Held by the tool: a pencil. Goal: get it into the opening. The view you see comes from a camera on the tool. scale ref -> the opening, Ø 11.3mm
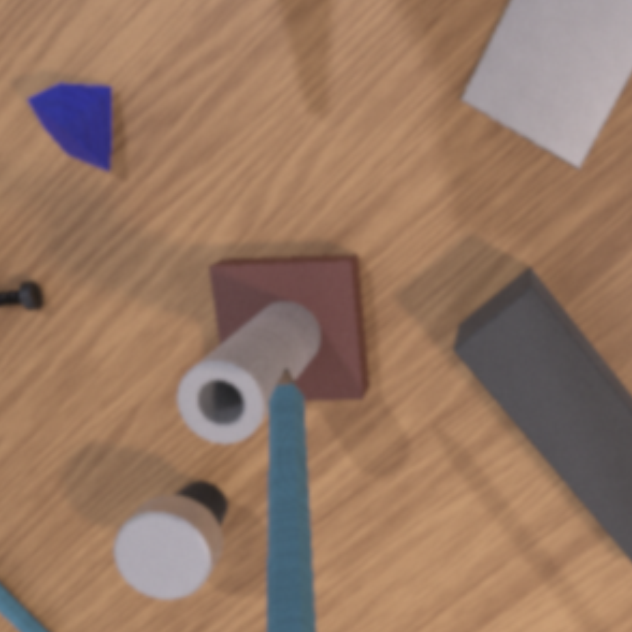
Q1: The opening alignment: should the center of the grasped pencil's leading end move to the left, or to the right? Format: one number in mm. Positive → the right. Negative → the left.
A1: -17.4

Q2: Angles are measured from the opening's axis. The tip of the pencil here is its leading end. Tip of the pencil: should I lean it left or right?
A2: Right.

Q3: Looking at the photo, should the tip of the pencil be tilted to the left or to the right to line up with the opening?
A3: To the right.

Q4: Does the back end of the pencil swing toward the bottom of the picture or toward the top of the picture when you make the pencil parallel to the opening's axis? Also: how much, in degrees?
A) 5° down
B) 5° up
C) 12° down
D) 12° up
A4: D

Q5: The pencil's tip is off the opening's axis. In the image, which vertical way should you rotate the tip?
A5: Down

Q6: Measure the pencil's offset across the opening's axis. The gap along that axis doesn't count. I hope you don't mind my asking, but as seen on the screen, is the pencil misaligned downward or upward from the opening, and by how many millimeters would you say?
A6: Upward, 9.1 mm

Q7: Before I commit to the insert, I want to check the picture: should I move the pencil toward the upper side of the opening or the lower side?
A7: Move it toward the lower side in the picture.
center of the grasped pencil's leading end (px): (286, 369)
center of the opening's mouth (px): (220, 403)
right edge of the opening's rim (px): (243, 403)
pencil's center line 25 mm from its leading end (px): (287, 421)
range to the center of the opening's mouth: 24.2 cm
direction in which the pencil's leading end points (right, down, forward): [-0.19, -0.54, 0.82]
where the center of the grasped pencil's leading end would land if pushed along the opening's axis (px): (288, 366)
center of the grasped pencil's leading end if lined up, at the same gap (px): (216, 406)
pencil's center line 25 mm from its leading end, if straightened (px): (260, 399)
